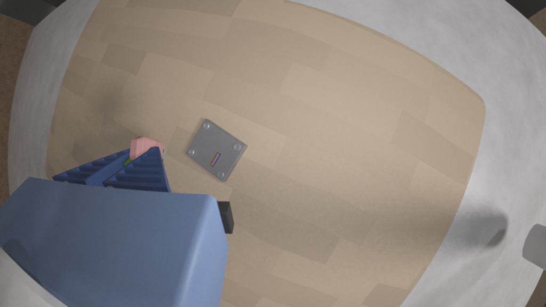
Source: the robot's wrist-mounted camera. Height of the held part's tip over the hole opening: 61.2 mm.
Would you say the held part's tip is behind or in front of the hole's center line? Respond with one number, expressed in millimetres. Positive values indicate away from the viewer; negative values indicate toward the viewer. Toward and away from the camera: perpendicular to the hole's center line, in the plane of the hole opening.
+14
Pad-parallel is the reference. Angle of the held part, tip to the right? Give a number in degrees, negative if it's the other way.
+3
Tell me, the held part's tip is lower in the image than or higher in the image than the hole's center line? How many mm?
5 mm higher
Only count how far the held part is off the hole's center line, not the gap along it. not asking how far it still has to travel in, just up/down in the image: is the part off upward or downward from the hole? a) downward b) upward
b
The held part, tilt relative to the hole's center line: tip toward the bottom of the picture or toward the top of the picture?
down
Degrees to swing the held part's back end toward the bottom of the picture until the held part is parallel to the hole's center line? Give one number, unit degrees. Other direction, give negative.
+8
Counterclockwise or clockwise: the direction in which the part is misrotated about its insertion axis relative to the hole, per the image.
counterclockwise
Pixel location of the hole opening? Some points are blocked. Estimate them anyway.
[215, 159]
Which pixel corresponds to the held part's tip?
[162, 156]
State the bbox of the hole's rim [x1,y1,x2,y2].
[209, 150, 221, 167]
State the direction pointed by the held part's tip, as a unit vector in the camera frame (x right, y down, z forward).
[0.07, 0.13, 0.99]
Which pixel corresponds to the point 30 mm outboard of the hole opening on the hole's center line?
[200, 160]
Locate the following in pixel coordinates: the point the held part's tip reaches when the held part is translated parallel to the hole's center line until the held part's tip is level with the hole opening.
[201, 154]
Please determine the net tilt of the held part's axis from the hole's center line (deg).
10
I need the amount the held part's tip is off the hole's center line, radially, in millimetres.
15
